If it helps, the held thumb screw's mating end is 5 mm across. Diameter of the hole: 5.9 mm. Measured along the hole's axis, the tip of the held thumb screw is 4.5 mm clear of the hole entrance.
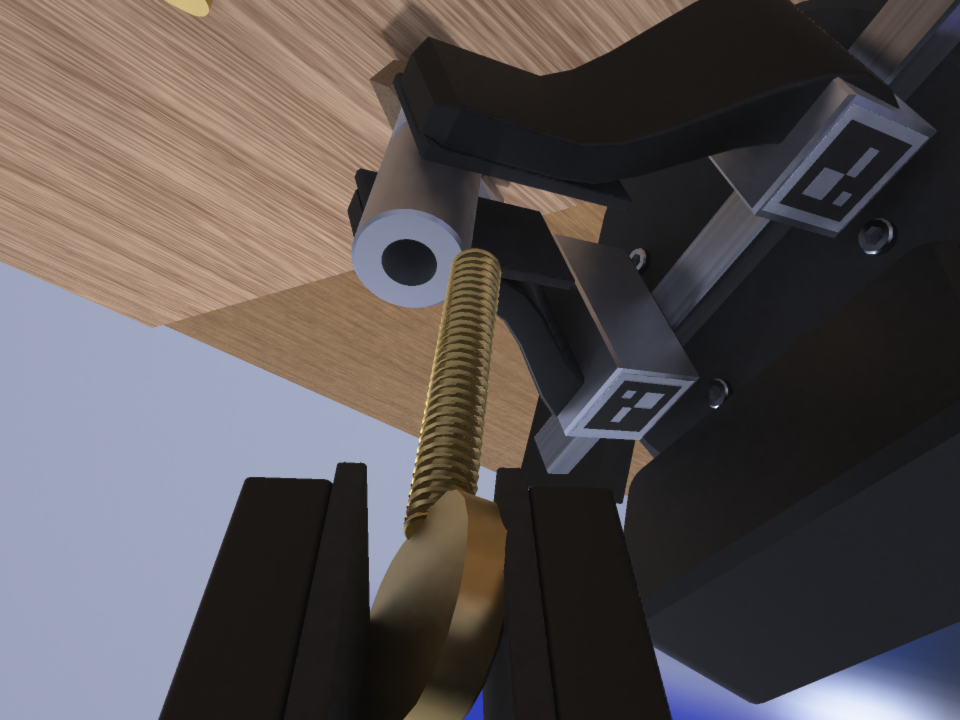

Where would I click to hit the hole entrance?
(409, 263)
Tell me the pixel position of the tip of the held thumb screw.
(476, 267)
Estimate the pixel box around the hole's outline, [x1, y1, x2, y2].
[381, 239, 437, 285]
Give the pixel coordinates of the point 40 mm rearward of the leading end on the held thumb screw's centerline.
(415, 683)
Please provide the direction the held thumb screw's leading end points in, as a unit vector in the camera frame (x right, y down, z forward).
[0.09, -0.71, 0.70]
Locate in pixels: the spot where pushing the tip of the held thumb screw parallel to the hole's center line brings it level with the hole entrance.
(479, 242)
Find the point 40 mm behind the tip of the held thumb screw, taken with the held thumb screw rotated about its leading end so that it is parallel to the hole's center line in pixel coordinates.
(426, 665)
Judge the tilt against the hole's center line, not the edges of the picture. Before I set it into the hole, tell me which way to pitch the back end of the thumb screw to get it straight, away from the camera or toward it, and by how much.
Toward the camera by 4°
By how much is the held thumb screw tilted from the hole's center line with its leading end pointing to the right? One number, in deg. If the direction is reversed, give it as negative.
0
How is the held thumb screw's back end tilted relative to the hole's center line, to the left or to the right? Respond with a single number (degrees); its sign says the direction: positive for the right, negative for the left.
0
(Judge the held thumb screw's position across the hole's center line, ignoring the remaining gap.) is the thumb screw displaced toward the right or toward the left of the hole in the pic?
toward the right
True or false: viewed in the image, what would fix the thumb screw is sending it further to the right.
False
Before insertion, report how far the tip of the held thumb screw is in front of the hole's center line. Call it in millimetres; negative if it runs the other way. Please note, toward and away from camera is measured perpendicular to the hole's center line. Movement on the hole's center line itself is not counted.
4.2
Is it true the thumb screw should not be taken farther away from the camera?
No
